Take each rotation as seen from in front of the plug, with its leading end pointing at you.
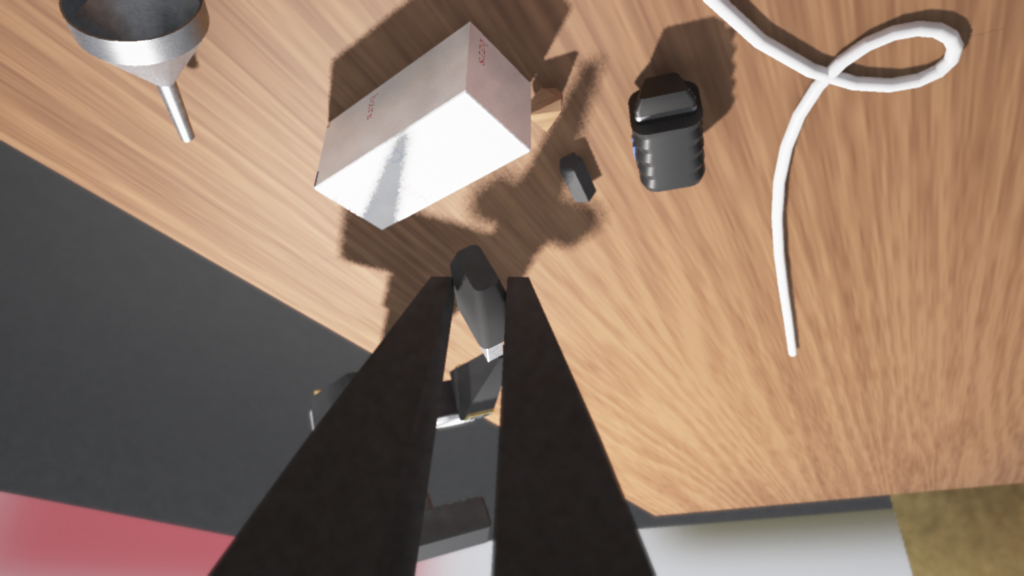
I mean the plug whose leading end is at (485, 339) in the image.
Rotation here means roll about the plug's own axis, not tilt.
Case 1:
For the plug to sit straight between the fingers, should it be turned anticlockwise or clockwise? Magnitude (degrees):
29 deg anticlockwise

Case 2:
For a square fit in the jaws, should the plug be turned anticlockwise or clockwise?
Anticlockwise
